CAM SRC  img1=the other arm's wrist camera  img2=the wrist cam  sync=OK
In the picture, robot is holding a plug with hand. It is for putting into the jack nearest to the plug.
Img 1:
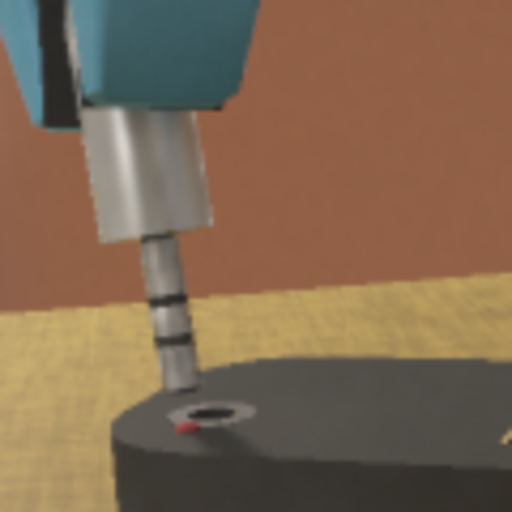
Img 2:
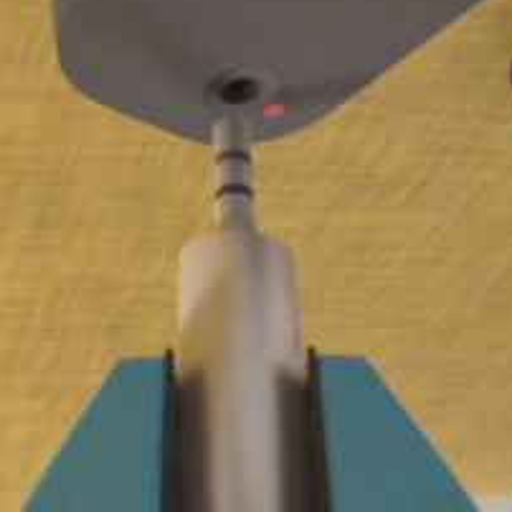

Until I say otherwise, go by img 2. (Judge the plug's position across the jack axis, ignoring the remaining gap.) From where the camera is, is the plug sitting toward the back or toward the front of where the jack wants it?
back
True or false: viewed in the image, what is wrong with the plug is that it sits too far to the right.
False
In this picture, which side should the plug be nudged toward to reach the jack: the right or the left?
It should be nudged toward the right.
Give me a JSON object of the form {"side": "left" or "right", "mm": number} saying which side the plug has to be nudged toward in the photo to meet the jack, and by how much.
{"side": "right", "mm": 1.6}
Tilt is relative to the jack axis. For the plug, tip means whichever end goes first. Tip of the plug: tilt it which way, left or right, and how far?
12° to the left
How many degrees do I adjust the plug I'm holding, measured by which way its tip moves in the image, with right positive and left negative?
-12°
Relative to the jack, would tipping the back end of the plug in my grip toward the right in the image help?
Yes
